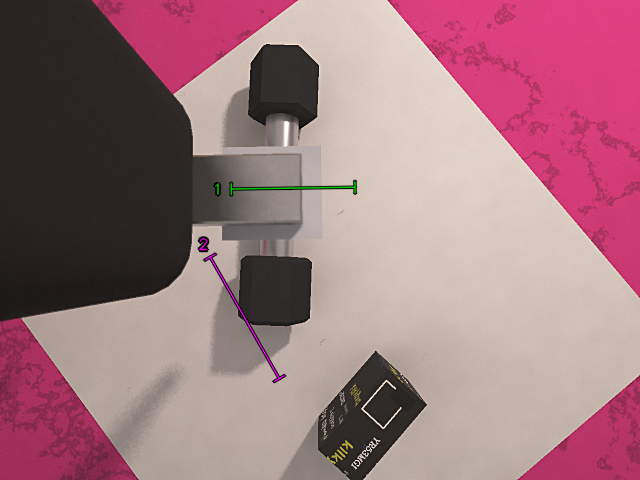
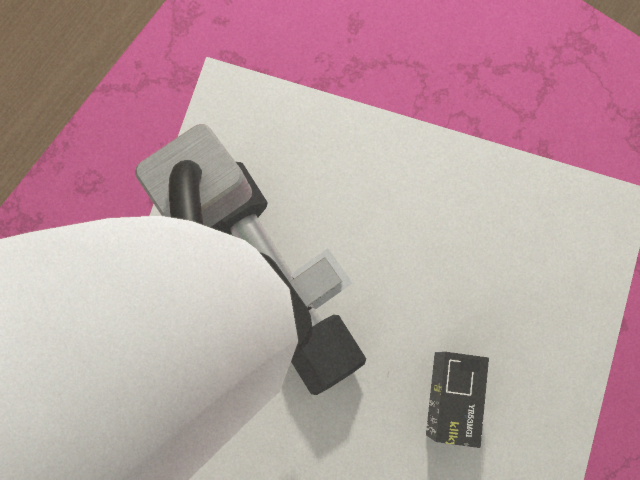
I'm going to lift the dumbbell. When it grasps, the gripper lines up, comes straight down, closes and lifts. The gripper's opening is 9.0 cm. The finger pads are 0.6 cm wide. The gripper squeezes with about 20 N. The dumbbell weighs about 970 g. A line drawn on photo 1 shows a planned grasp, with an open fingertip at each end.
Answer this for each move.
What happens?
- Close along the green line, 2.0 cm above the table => It's held firmly, and lifts cleanly.
